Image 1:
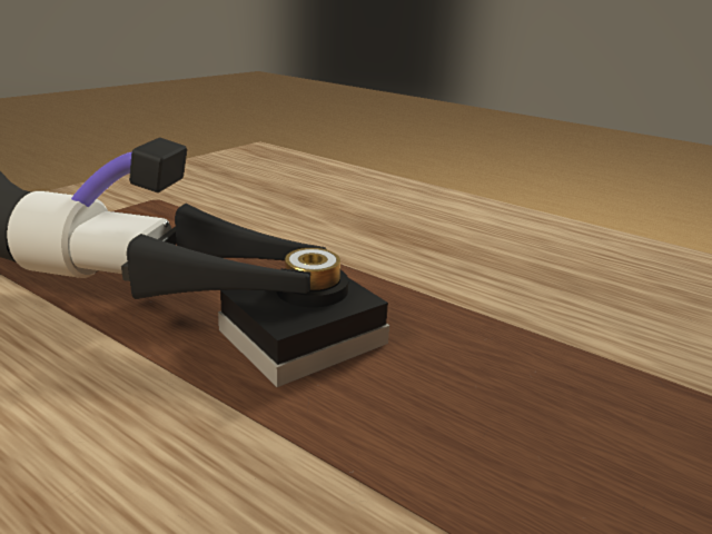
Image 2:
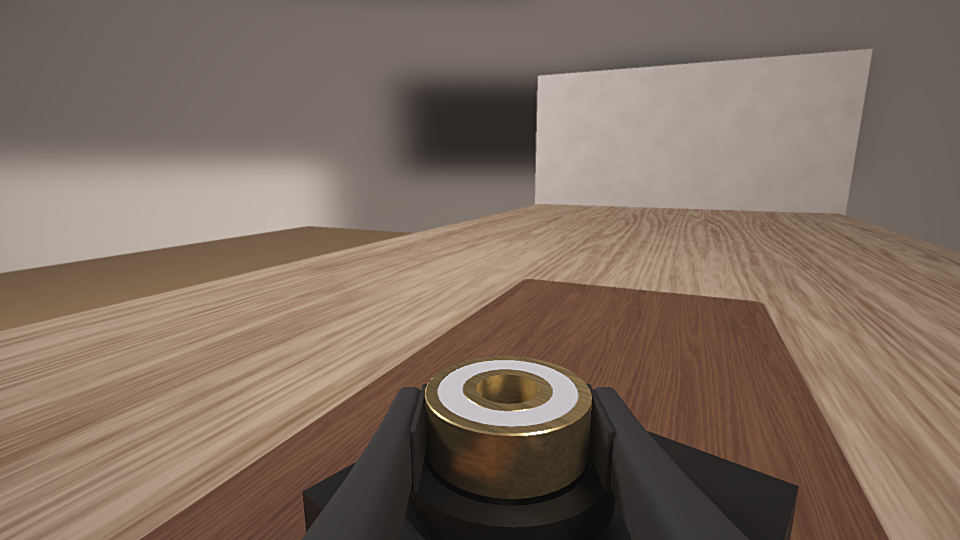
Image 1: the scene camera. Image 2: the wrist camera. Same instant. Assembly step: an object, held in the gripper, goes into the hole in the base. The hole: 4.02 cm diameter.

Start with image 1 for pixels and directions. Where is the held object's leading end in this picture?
(312, 277)
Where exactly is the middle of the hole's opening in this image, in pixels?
(312, 278)
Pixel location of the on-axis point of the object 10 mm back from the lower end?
(312, 264)
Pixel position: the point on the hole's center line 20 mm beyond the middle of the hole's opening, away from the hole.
(312, 253)
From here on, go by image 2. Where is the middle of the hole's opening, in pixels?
(506, 446)
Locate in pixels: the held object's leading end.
(506, 443)
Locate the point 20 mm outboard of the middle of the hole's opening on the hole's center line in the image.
(507, 371)
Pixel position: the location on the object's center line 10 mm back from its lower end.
(507, 406)
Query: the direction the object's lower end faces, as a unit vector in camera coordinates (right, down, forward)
[0.00, 0.98, 0.21]
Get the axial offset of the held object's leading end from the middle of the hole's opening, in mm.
1.0 mm
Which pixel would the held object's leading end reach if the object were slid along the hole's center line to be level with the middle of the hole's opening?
(506, 446)
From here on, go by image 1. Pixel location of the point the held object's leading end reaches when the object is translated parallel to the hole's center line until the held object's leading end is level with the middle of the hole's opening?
(312, 278)
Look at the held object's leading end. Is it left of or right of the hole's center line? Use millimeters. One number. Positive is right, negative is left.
0.0
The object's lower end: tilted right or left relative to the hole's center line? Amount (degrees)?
0°
